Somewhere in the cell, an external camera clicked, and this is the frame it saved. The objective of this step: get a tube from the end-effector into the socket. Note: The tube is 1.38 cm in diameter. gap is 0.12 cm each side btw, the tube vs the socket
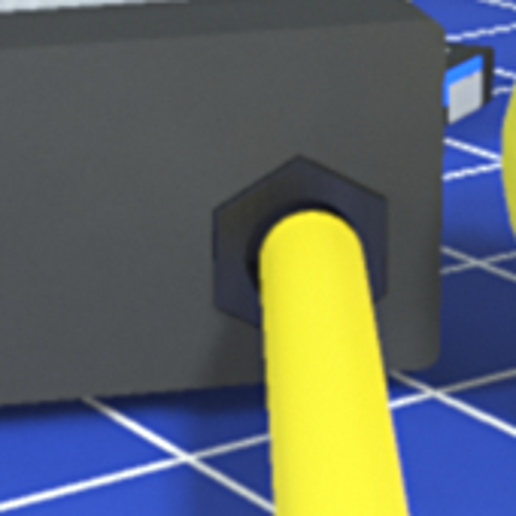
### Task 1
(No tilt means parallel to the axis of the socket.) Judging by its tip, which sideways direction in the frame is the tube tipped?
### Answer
Right
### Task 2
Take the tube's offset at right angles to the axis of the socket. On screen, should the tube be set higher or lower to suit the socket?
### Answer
lower
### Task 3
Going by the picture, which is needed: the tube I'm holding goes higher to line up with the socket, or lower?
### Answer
lower
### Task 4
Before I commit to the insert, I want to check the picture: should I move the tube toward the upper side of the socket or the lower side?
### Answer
Move it toward the lower side in the picture.
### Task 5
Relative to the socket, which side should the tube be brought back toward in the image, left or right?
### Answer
Right
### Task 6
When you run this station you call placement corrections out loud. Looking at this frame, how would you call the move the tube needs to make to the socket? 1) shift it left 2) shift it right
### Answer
2
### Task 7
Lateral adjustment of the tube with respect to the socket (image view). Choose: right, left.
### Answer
Right
